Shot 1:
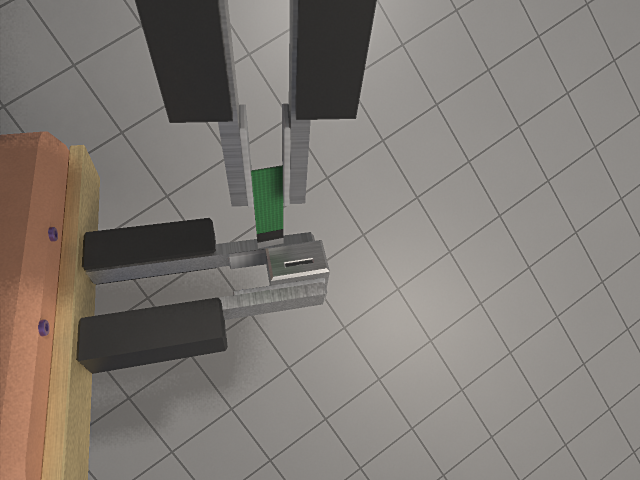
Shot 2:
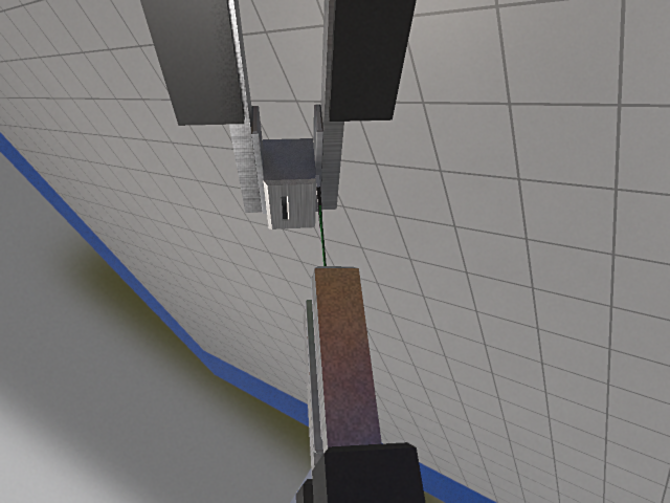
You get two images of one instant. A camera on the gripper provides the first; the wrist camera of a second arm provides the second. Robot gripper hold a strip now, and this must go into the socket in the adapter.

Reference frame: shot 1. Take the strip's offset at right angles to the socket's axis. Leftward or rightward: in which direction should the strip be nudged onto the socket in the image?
Rightward
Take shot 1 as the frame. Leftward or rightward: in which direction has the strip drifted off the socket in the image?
Leftward
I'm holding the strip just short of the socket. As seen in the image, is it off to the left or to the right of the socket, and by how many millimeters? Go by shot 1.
To the left, 10.6 mm
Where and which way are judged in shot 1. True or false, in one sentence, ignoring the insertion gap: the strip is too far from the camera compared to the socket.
True, it is too far from the camera.
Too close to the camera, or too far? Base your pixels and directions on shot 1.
Too far.
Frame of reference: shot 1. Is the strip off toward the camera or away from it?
away
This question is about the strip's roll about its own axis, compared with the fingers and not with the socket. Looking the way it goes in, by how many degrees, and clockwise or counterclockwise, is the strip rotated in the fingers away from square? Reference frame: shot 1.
It's rotated 10° counterclockwise away from square.
